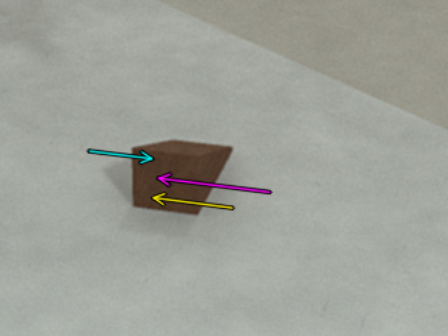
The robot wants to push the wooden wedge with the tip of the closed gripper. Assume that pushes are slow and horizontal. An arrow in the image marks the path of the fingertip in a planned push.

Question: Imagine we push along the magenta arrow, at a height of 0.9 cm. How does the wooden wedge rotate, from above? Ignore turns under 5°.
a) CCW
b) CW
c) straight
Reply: b
